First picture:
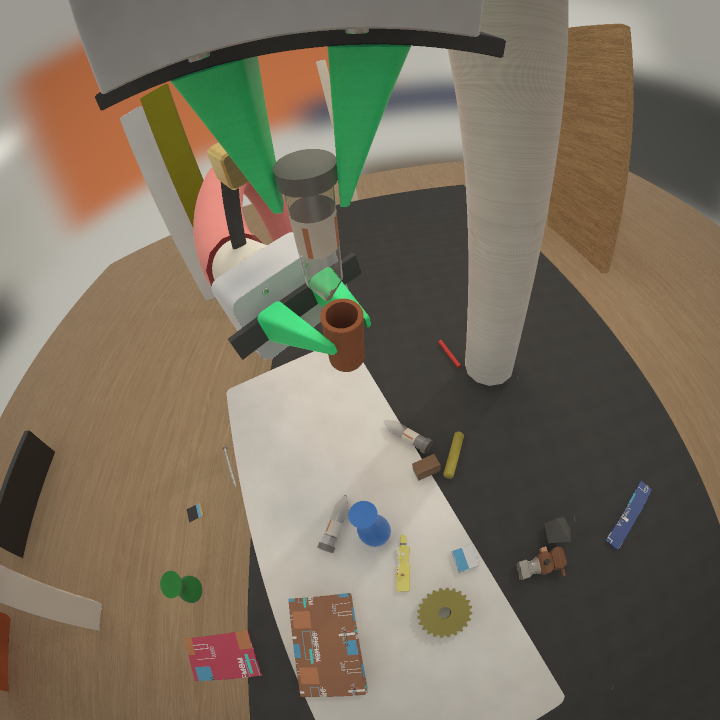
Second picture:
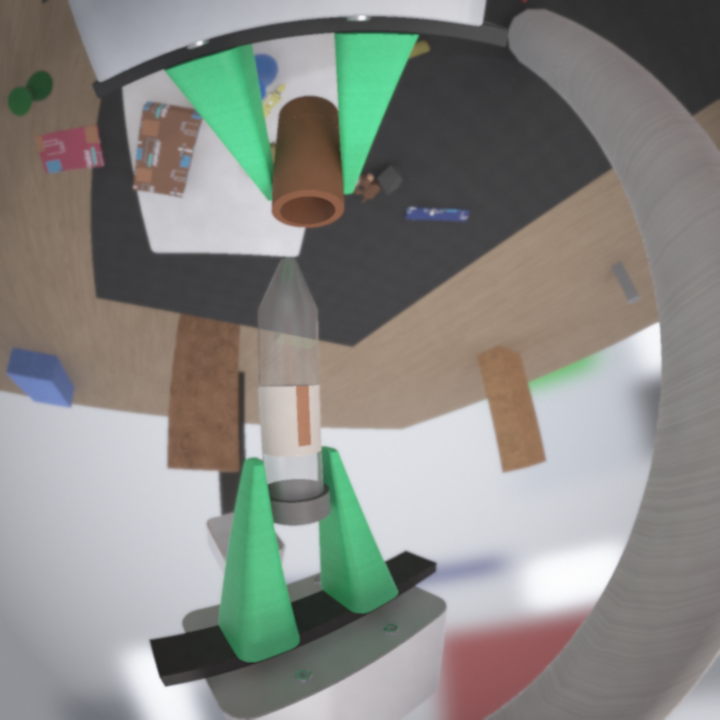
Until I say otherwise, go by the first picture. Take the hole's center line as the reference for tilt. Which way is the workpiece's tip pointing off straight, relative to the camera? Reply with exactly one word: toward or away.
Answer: away

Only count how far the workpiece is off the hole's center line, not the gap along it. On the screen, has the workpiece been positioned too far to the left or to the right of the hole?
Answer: It has been positioned too far to the left.

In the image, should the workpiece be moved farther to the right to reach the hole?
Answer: Yes

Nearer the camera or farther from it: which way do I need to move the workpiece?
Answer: Farther from it.

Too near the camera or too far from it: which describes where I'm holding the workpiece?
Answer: Too near the camera.
